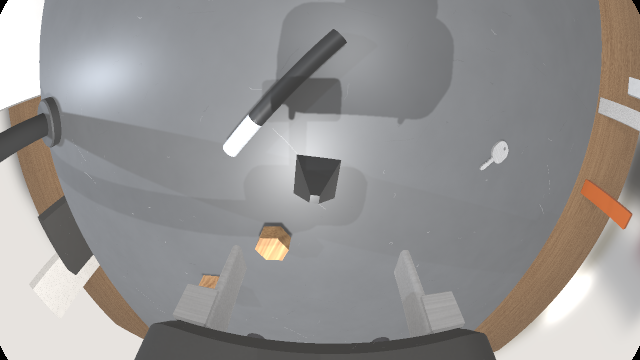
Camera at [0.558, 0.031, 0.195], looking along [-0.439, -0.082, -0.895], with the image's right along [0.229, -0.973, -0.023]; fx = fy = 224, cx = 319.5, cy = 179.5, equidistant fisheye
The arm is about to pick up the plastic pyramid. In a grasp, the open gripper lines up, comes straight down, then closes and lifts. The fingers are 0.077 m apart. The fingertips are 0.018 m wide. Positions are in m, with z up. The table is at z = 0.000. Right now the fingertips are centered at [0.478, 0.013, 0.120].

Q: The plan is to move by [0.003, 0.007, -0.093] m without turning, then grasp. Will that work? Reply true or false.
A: false

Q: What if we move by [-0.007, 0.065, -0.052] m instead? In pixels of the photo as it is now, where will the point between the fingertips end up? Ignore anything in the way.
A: [230, 192]

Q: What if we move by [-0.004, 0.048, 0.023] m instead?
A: [209, 280]

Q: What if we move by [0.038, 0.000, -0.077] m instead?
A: [335, 140]

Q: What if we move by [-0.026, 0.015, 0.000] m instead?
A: [283, 286]

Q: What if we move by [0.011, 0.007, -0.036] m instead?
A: [315, 202]

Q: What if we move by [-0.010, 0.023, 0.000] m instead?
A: [272, 265]

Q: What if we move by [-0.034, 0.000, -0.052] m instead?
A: [311, 241]

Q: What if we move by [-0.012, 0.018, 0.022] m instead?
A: [274, 305]
